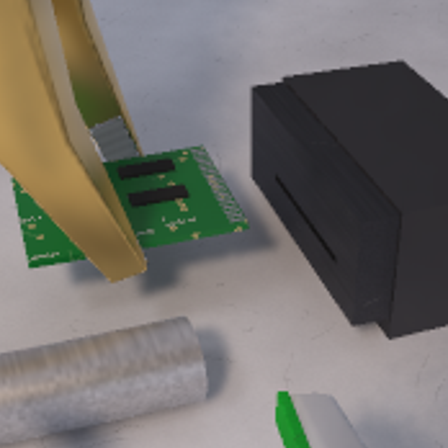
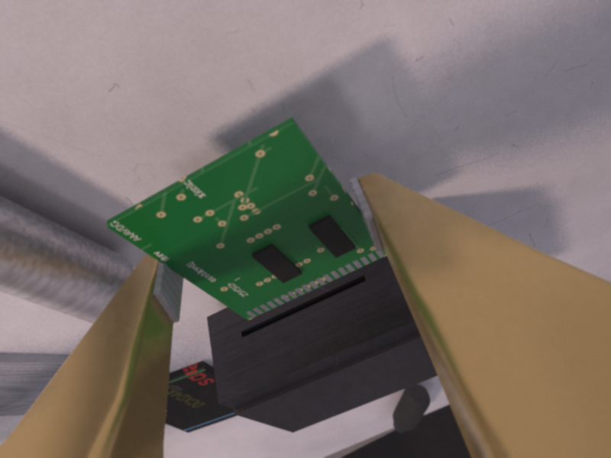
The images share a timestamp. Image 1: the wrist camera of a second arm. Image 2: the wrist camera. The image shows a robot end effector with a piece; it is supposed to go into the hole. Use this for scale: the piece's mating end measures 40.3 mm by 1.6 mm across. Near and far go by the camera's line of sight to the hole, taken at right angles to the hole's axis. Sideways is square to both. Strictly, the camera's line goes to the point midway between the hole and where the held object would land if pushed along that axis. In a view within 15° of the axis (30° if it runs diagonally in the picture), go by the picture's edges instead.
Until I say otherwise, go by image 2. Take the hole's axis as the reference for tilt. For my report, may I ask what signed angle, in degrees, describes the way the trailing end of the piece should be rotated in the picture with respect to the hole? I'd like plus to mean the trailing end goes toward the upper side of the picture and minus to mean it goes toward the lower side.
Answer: -2°
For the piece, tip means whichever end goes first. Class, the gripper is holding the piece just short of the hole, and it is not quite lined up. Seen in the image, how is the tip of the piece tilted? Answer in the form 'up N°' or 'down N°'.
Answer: down 2°
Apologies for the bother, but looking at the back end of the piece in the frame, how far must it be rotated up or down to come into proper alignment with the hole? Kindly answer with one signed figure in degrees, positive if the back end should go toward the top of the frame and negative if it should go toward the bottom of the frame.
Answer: -2°
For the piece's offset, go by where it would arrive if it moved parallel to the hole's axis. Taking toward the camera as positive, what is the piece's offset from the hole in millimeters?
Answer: 10.9 mm
